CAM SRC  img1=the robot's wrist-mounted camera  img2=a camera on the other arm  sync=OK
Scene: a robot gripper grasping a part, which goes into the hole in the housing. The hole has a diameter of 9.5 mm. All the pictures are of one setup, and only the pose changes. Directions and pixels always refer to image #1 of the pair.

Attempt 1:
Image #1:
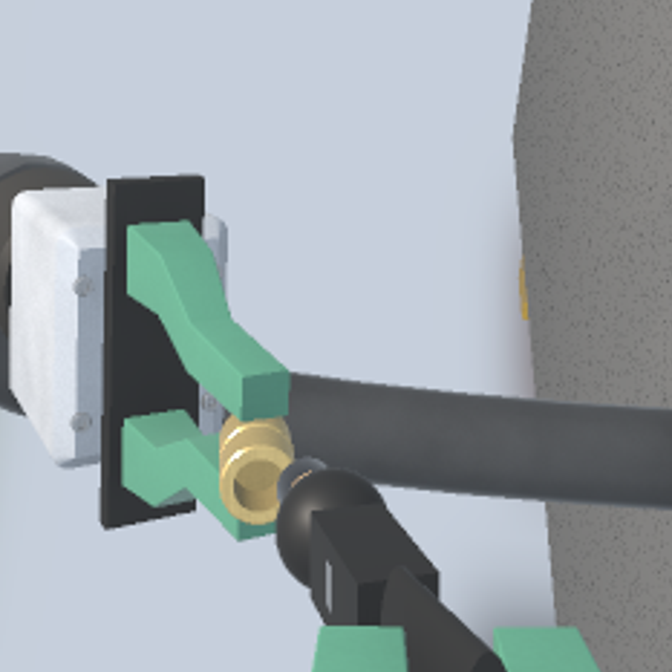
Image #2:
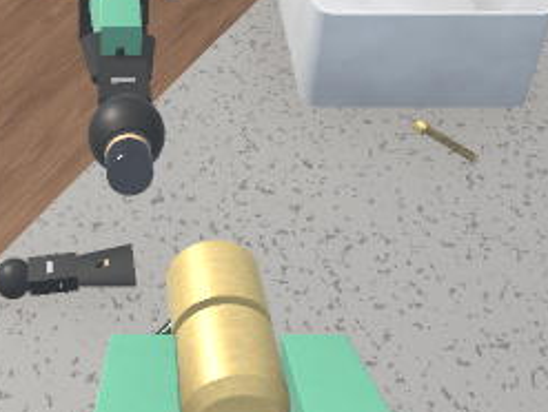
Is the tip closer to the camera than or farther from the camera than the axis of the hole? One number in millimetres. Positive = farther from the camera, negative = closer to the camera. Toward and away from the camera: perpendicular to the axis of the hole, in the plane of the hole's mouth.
-10.3
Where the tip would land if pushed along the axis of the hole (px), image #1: (290, 421)

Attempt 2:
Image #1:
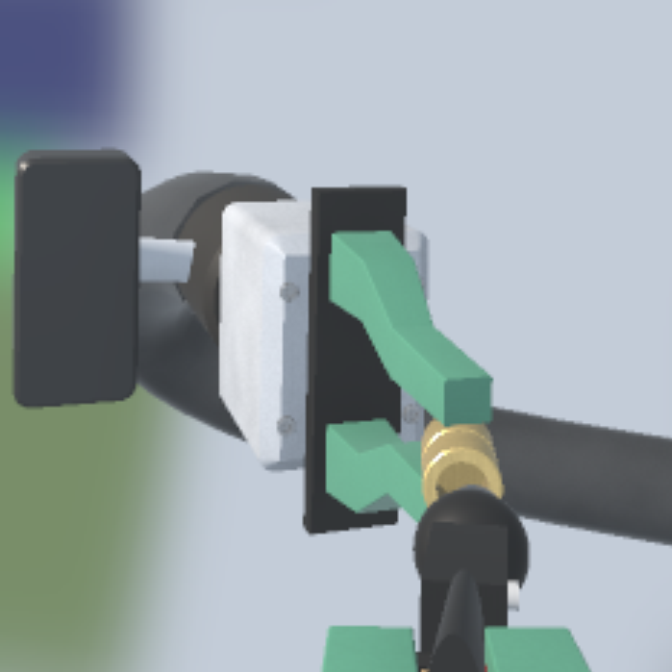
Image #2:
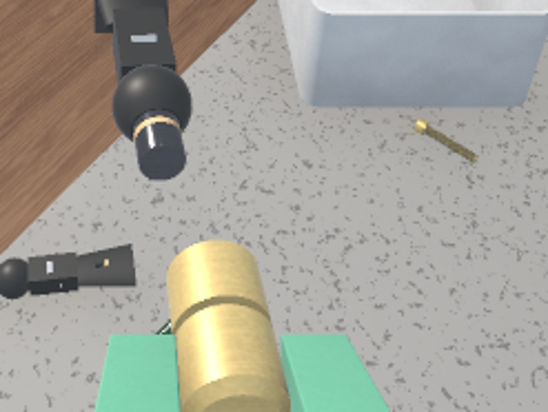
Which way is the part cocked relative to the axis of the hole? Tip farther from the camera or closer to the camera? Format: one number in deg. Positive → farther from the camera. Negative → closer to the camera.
4
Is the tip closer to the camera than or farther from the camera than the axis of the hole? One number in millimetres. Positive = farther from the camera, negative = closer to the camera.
-5.4
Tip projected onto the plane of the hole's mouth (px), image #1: (465, 457)

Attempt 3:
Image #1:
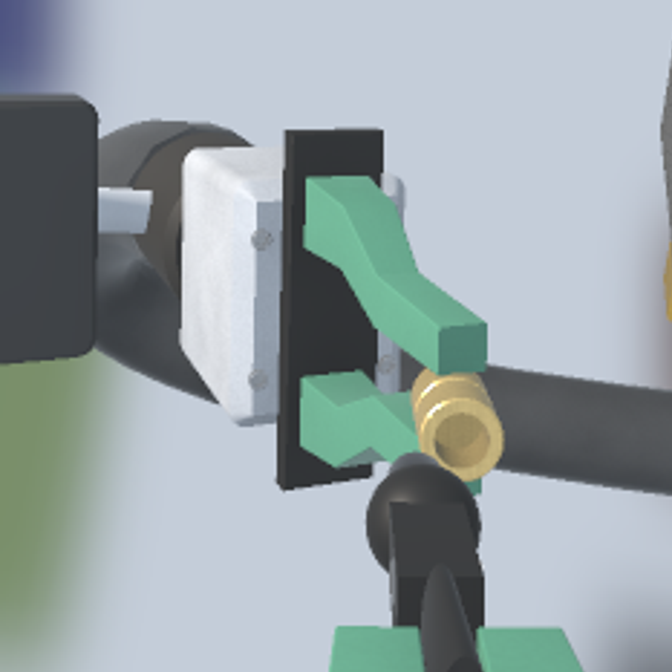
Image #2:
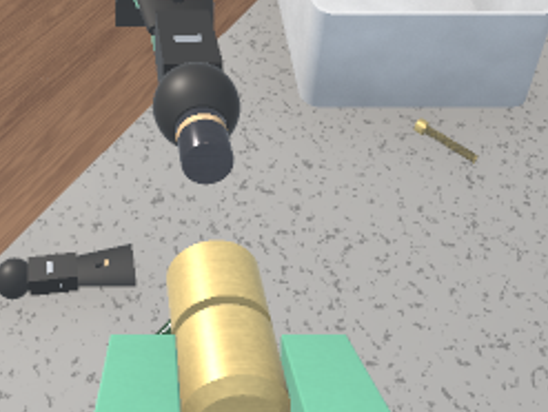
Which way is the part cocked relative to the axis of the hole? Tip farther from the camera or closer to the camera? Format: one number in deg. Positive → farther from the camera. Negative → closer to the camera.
0
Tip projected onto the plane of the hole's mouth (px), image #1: (409, 445)
